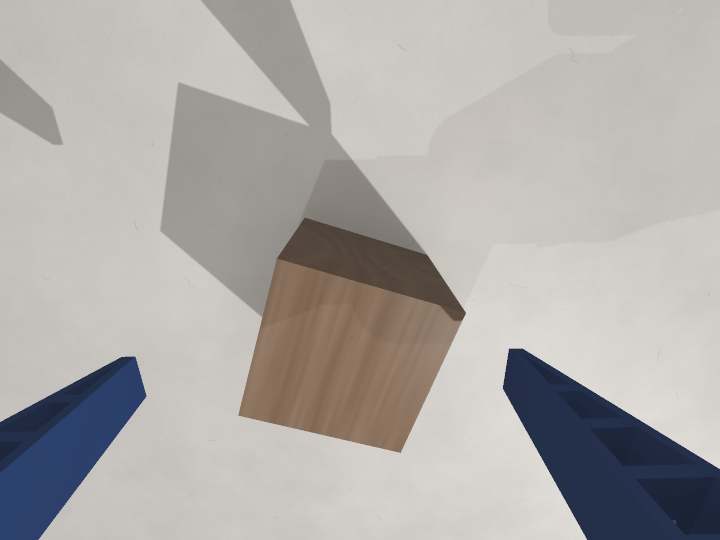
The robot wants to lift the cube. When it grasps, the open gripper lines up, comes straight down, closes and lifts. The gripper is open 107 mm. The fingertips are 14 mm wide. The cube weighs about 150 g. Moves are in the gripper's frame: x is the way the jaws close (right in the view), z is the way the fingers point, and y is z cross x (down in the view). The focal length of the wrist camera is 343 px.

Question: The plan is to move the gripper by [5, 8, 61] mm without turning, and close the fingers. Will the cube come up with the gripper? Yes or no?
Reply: Yes

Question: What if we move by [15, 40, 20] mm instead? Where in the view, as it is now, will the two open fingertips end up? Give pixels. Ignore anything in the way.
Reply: [233, 428] and [508, 421]

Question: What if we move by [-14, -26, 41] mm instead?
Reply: [150, 253] and [433, 248]

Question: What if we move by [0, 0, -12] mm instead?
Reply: [115, 404] and [523, 395]

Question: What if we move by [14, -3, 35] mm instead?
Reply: [228, 311] and [505, 306]

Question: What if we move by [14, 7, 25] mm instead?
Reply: [223, 348] and [512, 342]

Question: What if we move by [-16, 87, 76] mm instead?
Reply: [224, 418] and [406, 414]
